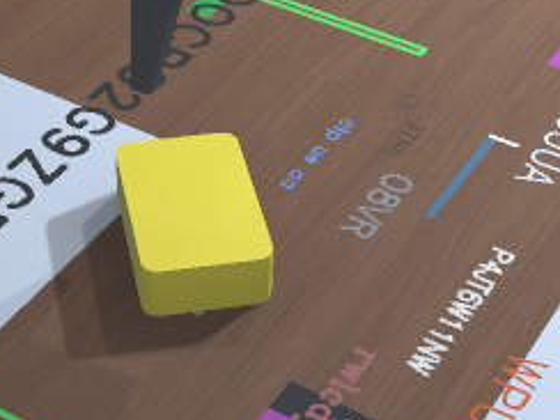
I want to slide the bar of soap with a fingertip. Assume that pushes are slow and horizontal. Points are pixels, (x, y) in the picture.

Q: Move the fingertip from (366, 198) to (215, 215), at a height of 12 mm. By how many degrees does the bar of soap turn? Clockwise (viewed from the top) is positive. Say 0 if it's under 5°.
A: 0
